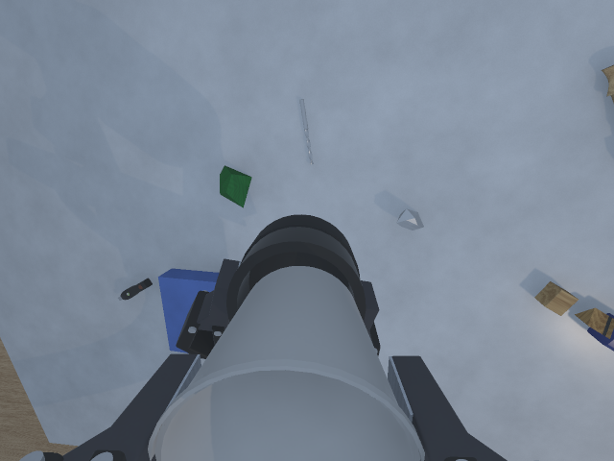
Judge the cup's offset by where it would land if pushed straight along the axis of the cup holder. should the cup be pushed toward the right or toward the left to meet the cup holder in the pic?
toward the left
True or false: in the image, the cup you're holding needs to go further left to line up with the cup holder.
True
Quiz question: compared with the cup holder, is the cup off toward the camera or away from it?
Toward it
